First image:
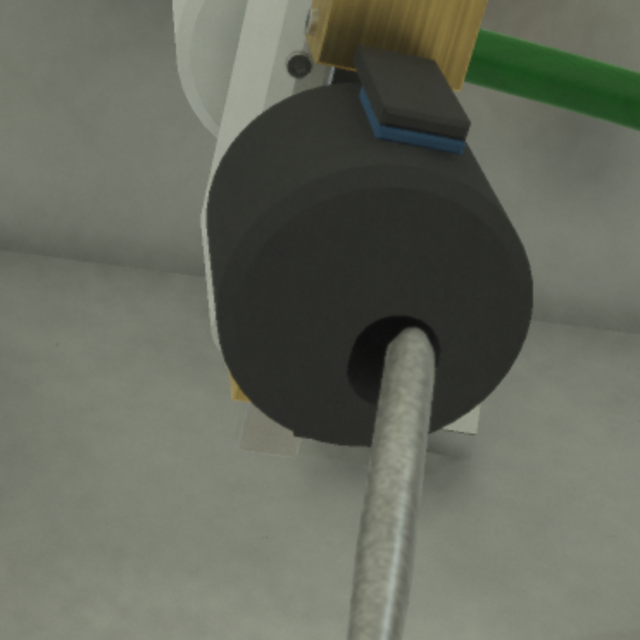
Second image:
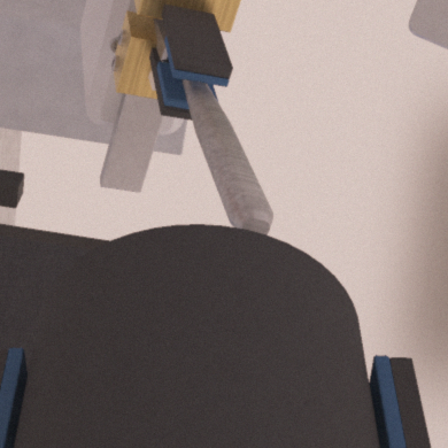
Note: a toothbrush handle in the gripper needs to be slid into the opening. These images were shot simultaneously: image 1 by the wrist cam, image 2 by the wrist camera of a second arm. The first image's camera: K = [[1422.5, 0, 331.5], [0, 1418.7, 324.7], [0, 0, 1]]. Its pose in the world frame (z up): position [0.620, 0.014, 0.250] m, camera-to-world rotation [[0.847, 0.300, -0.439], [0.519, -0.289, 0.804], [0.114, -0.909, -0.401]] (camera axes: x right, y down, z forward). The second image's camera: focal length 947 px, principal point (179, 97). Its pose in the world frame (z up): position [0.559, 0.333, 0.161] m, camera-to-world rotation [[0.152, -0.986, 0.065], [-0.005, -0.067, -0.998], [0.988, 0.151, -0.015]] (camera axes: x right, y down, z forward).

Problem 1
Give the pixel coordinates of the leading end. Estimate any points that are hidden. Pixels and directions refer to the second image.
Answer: (256, 228)
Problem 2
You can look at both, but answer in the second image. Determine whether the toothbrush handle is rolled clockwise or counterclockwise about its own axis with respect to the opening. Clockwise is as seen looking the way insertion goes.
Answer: counterclockwise
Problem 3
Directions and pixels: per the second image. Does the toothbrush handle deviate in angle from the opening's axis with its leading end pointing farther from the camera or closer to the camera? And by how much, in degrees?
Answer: closer, 12 degrees
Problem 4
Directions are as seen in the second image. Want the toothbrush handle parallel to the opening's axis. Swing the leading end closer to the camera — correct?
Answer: no
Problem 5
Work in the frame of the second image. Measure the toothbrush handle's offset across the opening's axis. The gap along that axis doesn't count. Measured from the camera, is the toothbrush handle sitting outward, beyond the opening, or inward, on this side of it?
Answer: Outward
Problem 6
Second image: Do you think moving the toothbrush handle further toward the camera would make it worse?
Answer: No
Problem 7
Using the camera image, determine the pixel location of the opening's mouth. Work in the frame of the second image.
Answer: (155, 311)
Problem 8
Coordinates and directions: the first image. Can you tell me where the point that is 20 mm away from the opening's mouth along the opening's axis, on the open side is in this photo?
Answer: (416, 433)
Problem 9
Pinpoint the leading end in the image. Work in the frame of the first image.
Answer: (413, 343)
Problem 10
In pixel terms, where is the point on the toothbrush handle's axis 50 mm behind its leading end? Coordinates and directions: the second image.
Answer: (206, 111)
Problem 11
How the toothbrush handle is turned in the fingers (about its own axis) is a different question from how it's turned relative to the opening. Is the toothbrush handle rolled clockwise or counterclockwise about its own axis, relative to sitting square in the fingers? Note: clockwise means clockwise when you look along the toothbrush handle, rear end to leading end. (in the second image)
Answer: counterclockwise
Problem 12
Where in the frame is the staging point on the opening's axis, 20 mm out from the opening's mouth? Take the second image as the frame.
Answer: (161, 219)
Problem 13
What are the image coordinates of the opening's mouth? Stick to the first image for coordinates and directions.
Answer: (393, 361)
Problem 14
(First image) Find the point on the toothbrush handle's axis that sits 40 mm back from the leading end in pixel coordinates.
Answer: (384, 562)
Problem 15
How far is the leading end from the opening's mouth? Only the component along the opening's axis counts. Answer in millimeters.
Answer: 24.4 mm
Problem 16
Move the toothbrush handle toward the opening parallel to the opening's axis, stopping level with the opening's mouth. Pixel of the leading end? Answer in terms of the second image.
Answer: (262, 338)
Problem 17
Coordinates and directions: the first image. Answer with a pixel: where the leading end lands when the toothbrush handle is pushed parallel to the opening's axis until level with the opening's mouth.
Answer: (384, 260)
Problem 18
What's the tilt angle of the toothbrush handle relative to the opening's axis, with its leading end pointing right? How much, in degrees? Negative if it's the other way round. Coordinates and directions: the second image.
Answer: +10
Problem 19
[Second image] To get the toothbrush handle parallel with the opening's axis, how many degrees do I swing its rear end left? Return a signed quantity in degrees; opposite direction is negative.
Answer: -10
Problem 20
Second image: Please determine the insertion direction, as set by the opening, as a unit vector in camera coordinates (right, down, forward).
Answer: [-0.03, 0.58, -0.82]
